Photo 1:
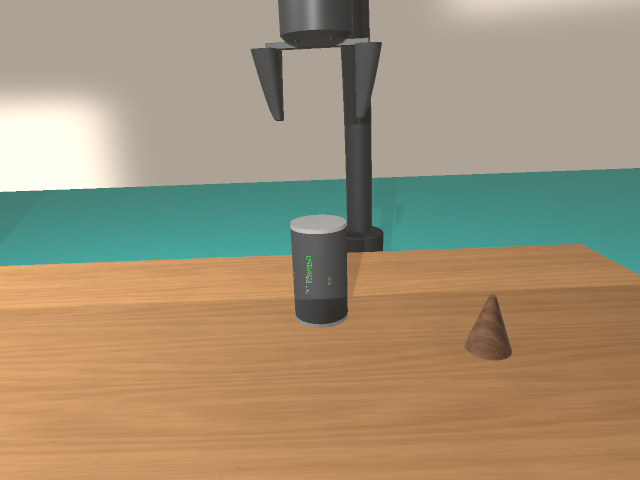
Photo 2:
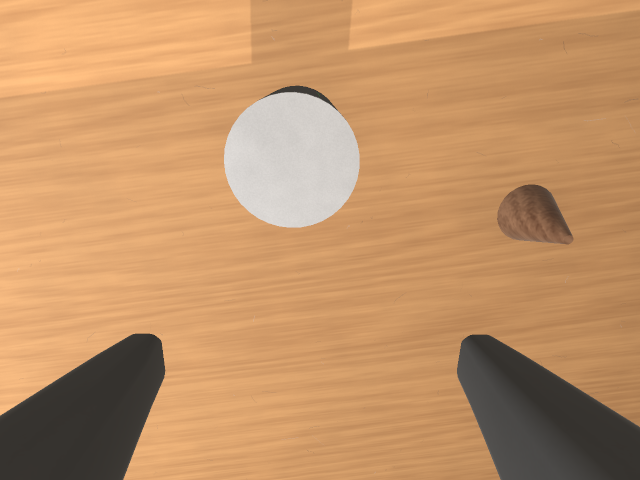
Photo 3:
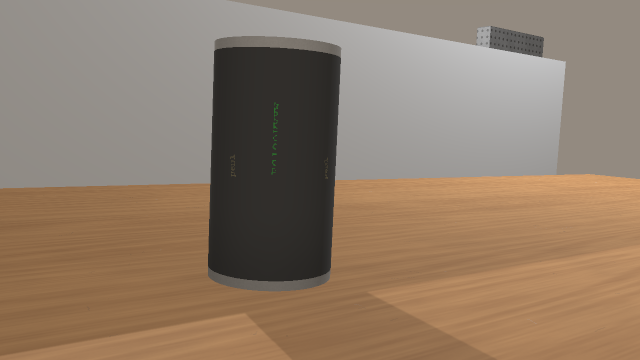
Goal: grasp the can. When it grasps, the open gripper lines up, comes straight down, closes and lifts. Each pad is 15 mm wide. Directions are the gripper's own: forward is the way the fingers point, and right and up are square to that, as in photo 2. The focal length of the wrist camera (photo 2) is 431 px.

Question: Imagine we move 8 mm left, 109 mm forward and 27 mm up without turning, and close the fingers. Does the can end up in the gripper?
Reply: No.

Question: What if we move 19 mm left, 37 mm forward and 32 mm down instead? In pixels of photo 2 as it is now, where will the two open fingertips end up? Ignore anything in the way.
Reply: (151, 367) and (361, 367)

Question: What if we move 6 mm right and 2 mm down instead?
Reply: (189, 362) and (482, 362)

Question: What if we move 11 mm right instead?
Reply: (205, 356) and (498, 356)
